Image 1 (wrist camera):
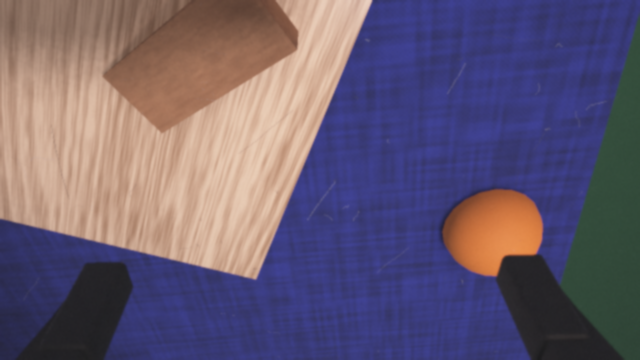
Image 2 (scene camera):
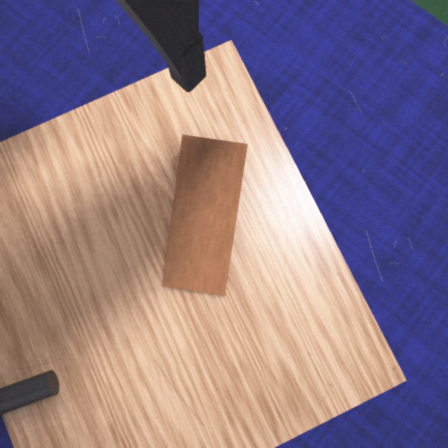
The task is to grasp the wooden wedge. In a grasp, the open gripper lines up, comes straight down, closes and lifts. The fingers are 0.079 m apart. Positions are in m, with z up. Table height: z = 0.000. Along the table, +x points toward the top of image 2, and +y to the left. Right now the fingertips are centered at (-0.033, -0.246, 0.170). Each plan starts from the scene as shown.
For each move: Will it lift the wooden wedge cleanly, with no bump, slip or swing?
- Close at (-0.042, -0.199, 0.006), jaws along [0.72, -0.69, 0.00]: No
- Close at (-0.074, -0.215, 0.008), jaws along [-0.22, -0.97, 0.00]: Yes
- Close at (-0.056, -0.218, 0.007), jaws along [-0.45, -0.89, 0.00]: Yes
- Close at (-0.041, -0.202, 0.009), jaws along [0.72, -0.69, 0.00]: No
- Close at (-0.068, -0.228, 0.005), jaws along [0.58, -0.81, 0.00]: No
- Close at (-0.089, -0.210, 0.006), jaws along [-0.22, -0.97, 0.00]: Yes
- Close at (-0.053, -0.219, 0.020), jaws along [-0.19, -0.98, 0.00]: Yes
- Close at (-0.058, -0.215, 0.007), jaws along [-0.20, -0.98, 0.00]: Yes
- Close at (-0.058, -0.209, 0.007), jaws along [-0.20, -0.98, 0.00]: Yes
